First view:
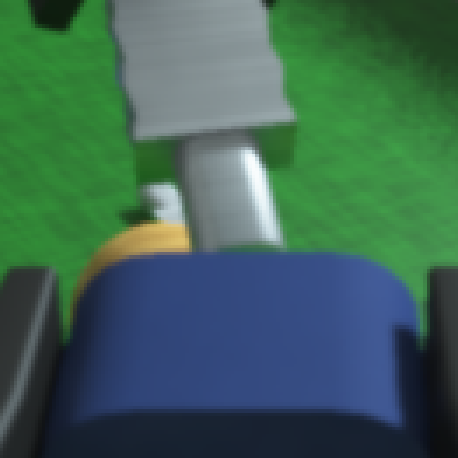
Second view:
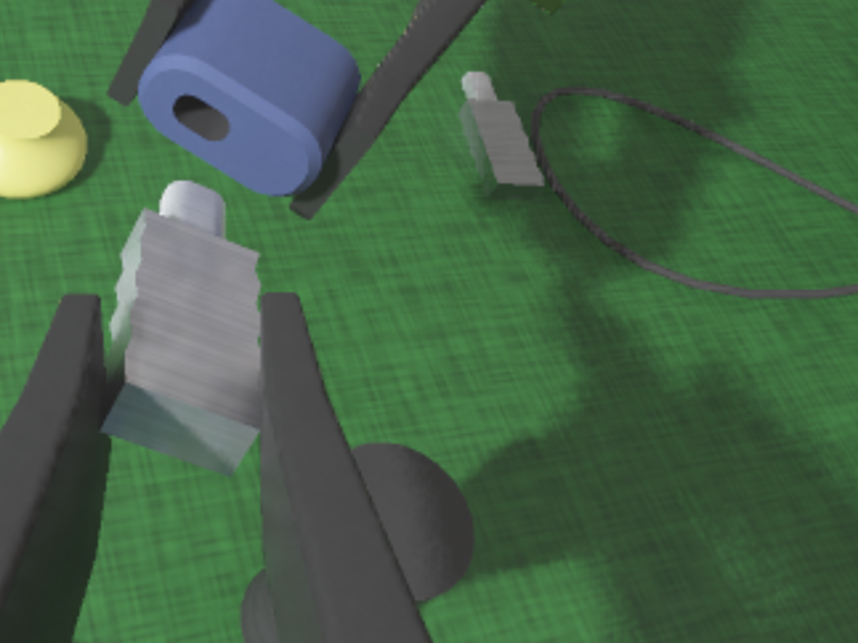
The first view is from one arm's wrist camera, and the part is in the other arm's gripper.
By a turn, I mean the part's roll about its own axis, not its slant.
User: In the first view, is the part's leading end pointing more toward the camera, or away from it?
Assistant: toward
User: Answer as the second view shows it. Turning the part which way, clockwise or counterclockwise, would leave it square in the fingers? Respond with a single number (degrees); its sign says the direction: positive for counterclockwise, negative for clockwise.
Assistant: +25
